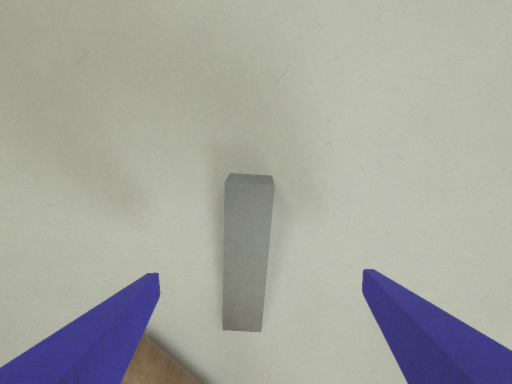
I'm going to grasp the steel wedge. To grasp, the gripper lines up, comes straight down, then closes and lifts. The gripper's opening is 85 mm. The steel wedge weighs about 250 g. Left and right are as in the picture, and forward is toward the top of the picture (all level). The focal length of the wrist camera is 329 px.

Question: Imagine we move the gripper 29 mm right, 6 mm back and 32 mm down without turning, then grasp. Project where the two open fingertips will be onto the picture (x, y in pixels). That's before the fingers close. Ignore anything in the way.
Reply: [233, 264] and [398, 261]

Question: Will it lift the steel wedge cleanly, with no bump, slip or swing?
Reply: No.

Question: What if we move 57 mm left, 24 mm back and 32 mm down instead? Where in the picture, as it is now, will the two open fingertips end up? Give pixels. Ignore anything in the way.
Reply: [71, 296] and [231, 294]

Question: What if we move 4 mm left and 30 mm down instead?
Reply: [168, 255] and [335, 252]

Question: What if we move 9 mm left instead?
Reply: [139, 283] and [341, 280]

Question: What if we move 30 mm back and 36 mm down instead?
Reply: [181, 302] and [337, 299]

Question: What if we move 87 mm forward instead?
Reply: [145, 63] and [378, 58]

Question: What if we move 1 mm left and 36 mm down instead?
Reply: [177, 251] and [339, 248]

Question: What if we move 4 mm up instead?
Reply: [156, 288] and [365, 284]
